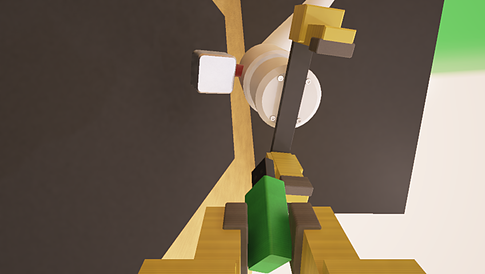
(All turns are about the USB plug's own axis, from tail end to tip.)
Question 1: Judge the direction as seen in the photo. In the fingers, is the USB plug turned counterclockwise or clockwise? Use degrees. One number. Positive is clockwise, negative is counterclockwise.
28.5

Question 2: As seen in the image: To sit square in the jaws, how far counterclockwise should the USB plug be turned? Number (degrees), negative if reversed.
28.5

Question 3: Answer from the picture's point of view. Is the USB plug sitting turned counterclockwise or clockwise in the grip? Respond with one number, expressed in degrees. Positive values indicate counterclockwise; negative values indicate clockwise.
-28.5

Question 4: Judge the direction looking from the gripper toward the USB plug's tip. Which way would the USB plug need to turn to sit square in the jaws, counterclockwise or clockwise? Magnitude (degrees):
Counterclockwise, 28.5 degrees
